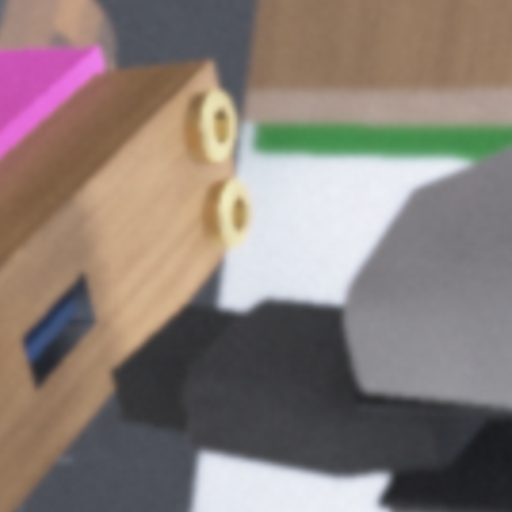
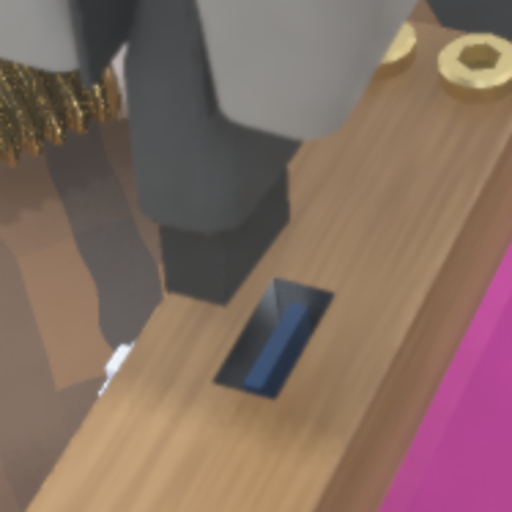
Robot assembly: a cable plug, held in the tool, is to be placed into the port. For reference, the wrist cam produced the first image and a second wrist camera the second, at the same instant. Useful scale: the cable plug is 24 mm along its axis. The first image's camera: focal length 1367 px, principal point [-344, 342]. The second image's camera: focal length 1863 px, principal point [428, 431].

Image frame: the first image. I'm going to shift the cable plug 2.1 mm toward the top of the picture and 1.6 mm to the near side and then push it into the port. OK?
Not yet. Tilt the cable plug's tail end 4 degrees toward the top of the picture and 7 degrees to the far side, pivoting on its leading end. Then make that move, and push it straight in.
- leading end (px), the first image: [151, 360]
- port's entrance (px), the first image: [60, 330]
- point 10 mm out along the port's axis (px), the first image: [175, 335]
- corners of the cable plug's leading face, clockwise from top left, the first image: [107, 370], [182, 303], [192, 351], [120, 420]
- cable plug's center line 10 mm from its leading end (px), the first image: [269, 378]
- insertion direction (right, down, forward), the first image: [-0.69, -0.04, 0.72]
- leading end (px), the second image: [229, 257]
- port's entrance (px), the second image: [274, 337]
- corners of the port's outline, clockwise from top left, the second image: [273, 276], [336, 292], [275, 400], [210, 383]
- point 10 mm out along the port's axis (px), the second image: [261, 237]
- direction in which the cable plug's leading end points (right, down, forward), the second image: [-0.01, 0.74, 0.67]
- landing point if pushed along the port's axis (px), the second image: [240, 330]
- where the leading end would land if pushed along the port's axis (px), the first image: [68, 356]
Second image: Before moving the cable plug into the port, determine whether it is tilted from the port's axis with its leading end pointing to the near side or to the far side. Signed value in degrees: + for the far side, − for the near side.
-7
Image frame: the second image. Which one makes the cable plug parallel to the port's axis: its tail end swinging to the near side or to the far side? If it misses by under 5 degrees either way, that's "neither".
near side
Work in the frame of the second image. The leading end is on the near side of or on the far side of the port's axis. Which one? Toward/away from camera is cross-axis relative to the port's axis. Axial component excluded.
far side
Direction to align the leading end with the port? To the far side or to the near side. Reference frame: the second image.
near side
